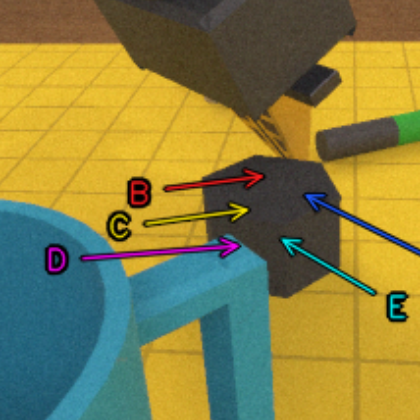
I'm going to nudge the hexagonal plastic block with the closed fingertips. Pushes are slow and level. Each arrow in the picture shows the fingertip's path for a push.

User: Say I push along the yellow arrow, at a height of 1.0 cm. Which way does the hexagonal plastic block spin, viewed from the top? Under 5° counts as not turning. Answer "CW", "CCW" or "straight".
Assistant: CW
